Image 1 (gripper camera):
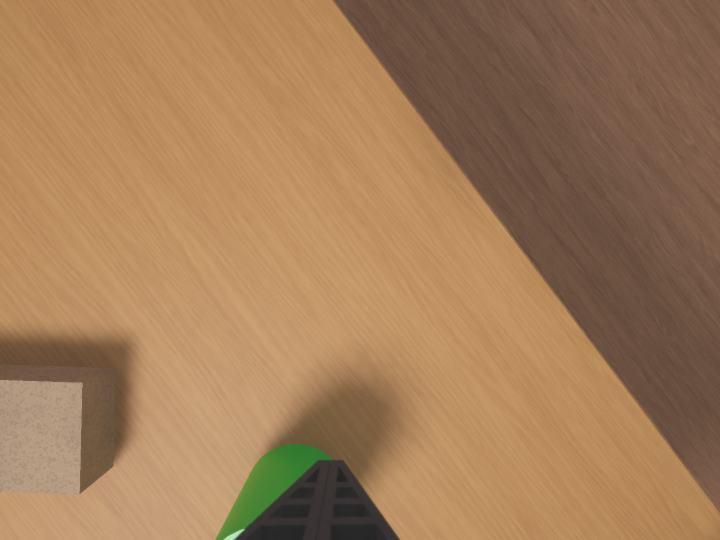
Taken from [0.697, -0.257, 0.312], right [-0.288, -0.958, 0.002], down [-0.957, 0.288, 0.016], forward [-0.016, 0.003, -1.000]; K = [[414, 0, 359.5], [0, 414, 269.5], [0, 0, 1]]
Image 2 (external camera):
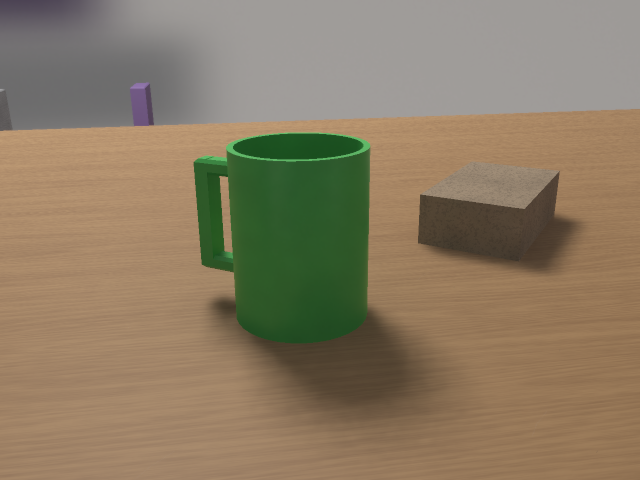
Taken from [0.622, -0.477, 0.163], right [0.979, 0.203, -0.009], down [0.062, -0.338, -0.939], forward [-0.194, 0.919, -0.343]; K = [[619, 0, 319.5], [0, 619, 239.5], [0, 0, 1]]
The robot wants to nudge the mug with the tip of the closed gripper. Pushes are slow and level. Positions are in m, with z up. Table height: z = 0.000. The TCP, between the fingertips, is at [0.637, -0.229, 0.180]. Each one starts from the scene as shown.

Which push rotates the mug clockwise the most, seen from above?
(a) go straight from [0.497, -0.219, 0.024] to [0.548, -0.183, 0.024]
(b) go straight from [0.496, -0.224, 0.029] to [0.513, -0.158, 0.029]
(b)
